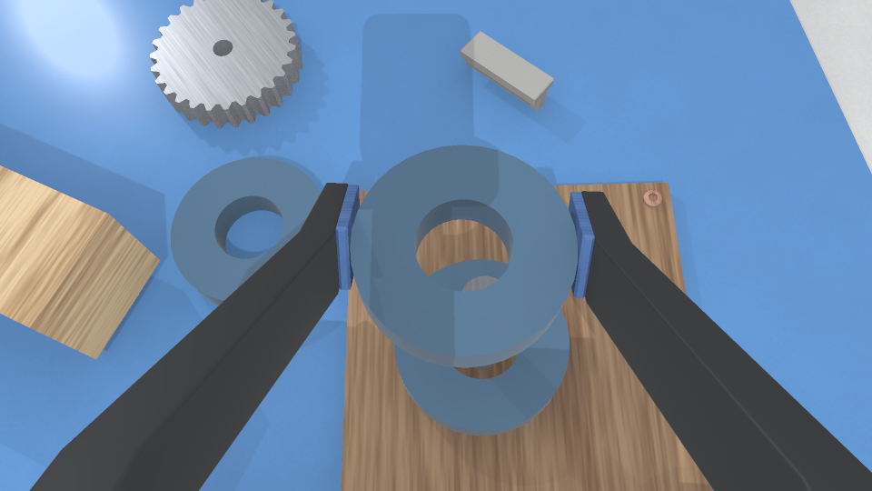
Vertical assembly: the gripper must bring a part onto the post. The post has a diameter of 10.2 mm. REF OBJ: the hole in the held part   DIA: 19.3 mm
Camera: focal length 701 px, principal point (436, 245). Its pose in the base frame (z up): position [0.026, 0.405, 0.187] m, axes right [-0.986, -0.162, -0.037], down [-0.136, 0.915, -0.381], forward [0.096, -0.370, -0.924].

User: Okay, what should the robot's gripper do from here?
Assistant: Tilt the part's top 2° to the left, pivoting on its bottom. Move the part 5 mm to the right and 7 mm toward the viewer. Then guide it straight on.
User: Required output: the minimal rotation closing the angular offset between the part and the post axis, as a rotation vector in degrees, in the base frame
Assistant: [0, 2, 0]
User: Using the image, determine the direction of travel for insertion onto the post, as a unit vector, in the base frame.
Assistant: [0.00, 0.00, -1.00]
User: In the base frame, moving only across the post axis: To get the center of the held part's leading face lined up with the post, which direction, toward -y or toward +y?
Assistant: +y
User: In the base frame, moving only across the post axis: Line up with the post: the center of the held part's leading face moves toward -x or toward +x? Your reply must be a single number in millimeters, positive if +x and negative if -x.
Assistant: -6
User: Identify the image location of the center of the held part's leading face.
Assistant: (462, 262)
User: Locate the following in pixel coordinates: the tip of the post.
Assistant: (485, 299)
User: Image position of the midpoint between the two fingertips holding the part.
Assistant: (463, 217)
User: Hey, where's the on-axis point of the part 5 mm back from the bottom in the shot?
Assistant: (463, 253)
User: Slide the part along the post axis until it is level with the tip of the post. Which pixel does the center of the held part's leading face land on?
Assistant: (462, 268)
